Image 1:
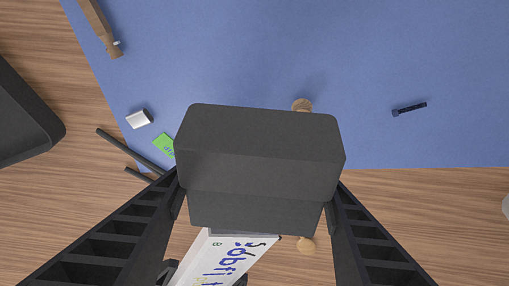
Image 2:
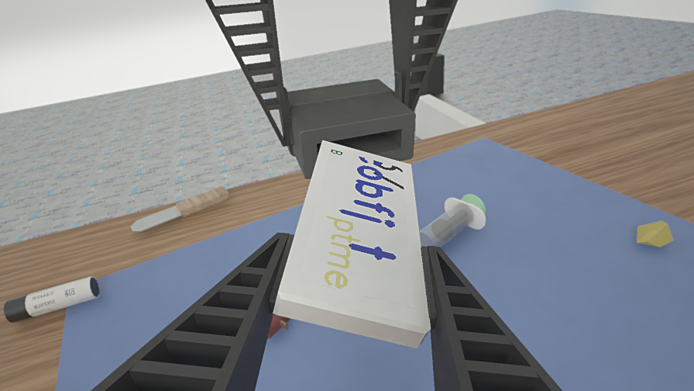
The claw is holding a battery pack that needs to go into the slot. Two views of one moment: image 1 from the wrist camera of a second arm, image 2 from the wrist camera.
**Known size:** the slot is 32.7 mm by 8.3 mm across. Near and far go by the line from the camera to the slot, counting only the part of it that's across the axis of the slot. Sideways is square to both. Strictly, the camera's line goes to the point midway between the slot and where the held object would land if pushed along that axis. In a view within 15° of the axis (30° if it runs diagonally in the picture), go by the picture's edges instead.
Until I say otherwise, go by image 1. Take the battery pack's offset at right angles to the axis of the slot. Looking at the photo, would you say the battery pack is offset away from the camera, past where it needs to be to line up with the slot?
No
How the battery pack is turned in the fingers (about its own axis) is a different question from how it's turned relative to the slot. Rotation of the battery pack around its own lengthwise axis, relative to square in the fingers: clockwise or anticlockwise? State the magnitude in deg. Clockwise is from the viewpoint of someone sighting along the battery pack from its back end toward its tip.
clockwise, 12 deg
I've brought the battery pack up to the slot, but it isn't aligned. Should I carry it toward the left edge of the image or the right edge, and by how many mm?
The right edge, 3 mm
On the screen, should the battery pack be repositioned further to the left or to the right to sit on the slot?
It should be repositioned further to the right.
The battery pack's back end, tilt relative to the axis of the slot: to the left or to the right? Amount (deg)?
left, 22 deg
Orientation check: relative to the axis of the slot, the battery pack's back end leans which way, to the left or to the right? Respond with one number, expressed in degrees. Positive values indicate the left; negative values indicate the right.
22
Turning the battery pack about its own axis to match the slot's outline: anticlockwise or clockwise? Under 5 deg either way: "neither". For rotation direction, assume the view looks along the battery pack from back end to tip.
anticlockwise
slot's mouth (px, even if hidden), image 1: [253, 209]
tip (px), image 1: [245, 228]
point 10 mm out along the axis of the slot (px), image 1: [252, 224]
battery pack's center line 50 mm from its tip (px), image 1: [205, 278]
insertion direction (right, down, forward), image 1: [0.05, -0.76, -0.64]
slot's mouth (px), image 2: [360, 146]
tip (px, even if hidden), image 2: [364, 159]
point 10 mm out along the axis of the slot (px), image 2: [369, 158]
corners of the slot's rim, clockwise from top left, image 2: [316, 143], [401, 128], [401, 148], [318, 164]
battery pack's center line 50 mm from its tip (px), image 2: [356, 260]
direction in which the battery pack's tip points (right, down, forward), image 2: [0.08, -0.55, 0.83]
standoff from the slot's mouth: 12 mm
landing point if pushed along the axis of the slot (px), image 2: [353, 145]
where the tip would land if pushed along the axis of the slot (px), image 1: [246, 211]
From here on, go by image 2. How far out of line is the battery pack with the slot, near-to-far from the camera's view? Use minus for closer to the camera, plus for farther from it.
-2 mm
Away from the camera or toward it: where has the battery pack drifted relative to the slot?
Toward it
